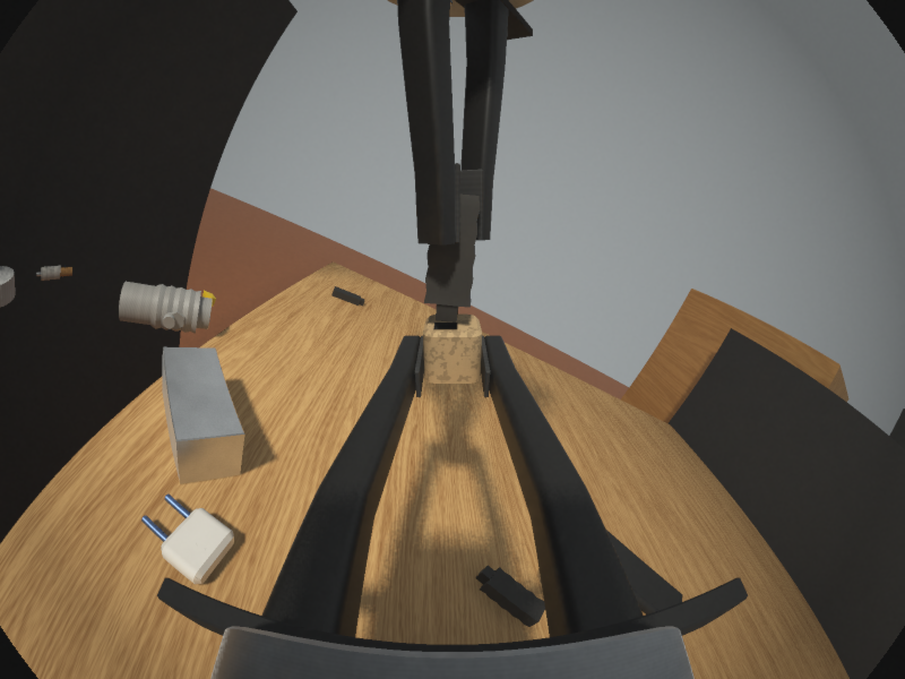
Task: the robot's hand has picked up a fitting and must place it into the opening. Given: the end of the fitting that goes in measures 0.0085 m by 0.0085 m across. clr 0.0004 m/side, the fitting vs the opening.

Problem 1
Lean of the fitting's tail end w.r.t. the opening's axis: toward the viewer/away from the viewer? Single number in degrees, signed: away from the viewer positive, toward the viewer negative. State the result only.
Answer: +1
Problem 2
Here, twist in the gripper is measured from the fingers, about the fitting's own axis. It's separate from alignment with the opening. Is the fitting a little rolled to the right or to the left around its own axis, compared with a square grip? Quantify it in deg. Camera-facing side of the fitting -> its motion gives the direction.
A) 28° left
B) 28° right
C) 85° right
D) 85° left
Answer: B
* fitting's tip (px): (446,318)
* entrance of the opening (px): (445,326)
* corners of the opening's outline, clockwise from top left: (435,322), (456,322), (457,329), (433,329)
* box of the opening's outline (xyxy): [433, 322, 457, 329]
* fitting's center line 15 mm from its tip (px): (449,283)
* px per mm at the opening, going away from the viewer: 0.8
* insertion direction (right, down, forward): [0.00, 0.93, 0.37]
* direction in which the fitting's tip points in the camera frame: [-0.08, 0.93, 0.35]
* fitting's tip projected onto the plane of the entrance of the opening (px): (446,325)
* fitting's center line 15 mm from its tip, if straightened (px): (446,283)
